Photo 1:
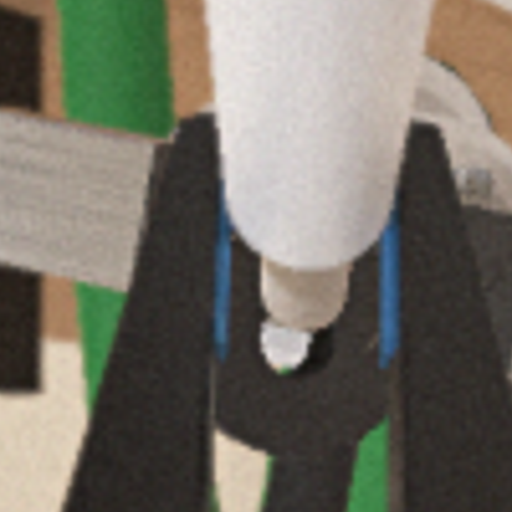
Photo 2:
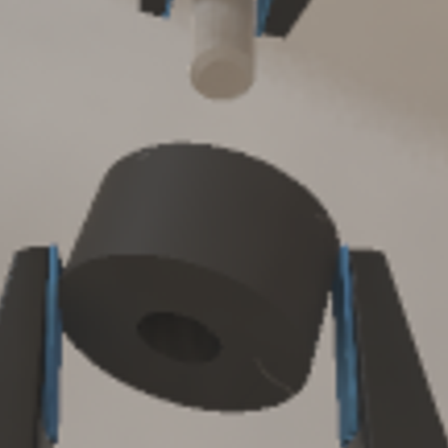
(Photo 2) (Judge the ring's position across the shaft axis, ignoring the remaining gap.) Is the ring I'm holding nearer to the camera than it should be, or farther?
It's farther than it should be.

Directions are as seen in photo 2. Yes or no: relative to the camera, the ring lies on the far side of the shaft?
Yes

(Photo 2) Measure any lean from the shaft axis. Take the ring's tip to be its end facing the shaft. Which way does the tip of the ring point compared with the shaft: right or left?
Right

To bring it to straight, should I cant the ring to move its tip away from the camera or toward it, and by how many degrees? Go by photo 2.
Tip away from the camera, 11°
